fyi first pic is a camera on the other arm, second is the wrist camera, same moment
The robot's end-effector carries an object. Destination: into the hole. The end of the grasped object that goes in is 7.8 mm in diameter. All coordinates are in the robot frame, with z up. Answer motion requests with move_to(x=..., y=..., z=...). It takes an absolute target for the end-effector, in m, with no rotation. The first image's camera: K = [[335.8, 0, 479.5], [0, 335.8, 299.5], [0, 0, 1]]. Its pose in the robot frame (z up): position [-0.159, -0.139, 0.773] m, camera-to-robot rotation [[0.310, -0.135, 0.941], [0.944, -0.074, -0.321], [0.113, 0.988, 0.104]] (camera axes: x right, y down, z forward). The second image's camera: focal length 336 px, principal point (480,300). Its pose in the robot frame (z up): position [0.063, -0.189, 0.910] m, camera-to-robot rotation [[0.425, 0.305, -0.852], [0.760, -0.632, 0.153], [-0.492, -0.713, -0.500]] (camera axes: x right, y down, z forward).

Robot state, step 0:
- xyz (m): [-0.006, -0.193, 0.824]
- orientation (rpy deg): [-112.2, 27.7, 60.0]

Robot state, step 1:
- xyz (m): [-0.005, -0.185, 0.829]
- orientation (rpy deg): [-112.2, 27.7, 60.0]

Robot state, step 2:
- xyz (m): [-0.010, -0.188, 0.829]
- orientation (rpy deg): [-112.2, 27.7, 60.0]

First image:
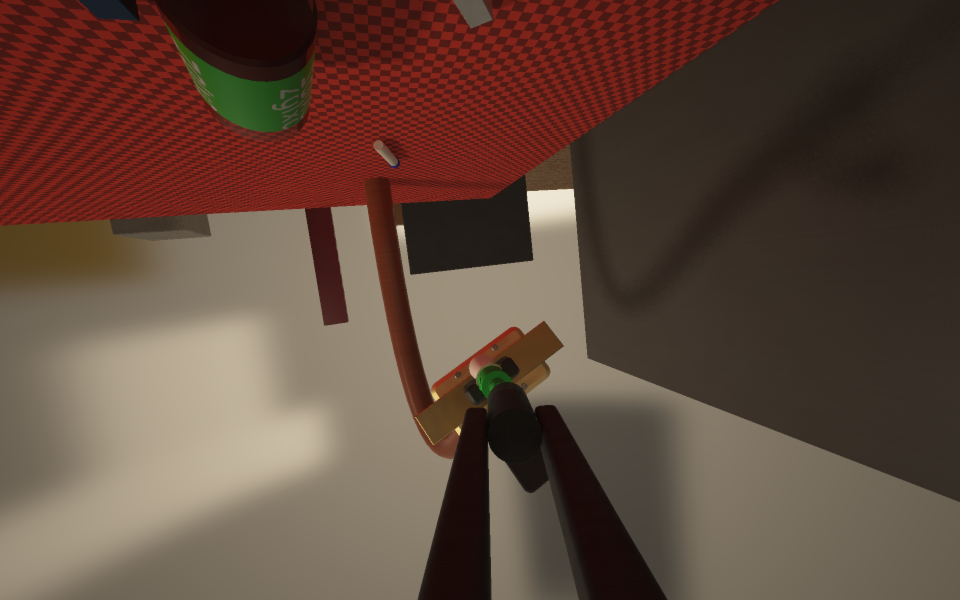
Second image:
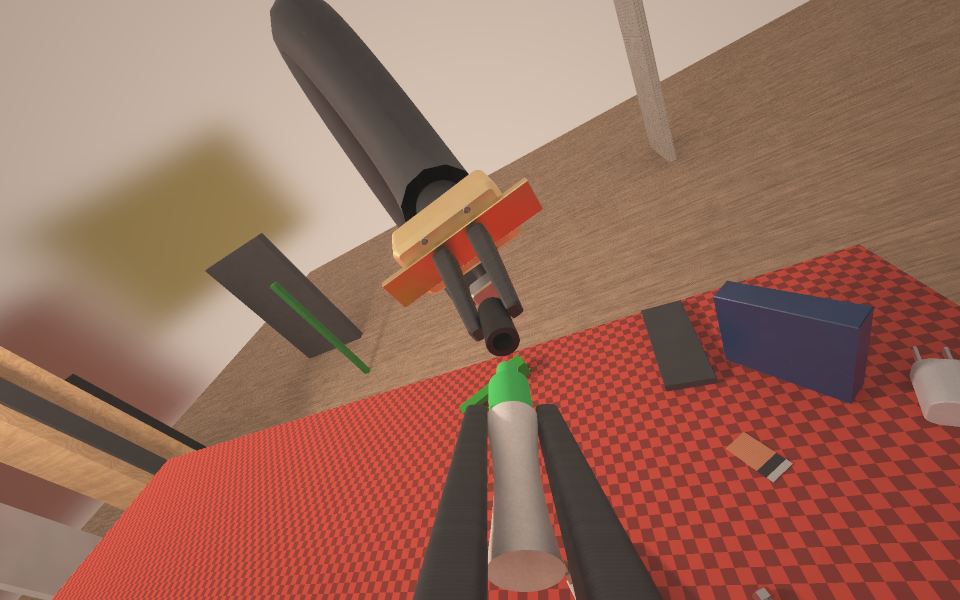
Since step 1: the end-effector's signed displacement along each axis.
[-0.005, -0.003, 0.000]
